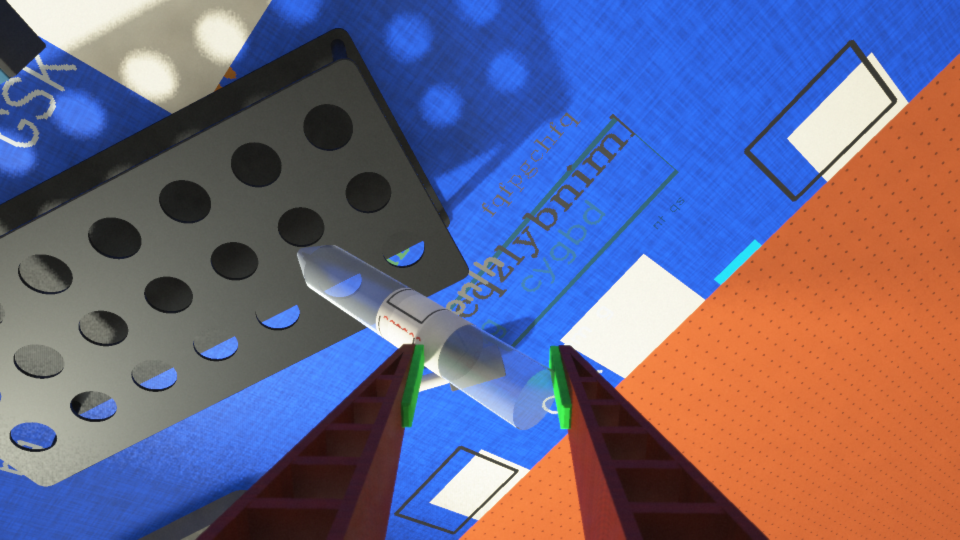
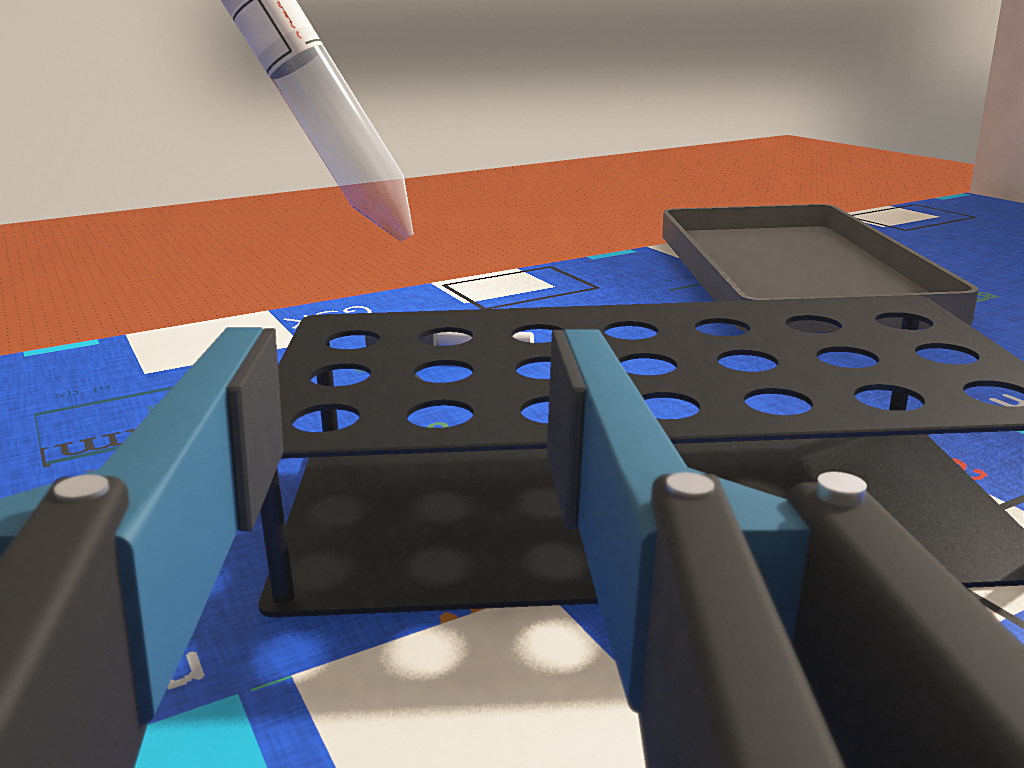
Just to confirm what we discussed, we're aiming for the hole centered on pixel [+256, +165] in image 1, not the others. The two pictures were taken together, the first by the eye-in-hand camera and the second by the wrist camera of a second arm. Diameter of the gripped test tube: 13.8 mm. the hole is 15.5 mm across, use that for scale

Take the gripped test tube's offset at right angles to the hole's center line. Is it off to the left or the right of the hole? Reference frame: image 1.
right
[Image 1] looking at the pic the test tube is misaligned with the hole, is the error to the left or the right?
to the right
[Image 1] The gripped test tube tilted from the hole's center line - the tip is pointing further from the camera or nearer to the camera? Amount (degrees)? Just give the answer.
10° further
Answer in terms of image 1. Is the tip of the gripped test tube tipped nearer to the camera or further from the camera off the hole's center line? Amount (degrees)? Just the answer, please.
10° further
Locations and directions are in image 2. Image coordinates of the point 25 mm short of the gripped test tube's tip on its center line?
(347, 142)
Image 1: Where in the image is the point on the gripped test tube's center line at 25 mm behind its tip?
(352, 284)
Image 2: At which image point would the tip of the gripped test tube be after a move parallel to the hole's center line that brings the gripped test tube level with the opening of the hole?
(417, 385)
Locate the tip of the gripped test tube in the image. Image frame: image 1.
(302, 253)
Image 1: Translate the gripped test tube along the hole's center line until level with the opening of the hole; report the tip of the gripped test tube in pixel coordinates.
(302, 198)
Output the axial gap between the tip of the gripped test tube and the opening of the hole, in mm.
36.9
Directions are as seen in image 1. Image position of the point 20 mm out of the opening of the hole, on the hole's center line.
(252, 191)
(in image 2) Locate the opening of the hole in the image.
(440, 413)
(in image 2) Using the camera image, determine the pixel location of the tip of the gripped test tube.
(407, 238)
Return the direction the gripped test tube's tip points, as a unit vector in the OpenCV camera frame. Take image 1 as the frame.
[-0.70, -0.35, 0.62]
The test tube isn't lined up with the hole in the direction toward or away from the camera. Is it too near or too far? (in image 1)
Too far
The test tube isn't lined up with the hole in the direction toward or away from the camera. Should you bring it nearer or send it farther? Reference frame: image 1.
Nearer
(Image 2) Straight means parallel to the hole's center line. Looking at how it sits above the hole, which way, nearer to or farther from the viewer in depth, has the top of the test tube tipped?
Away from the viewer
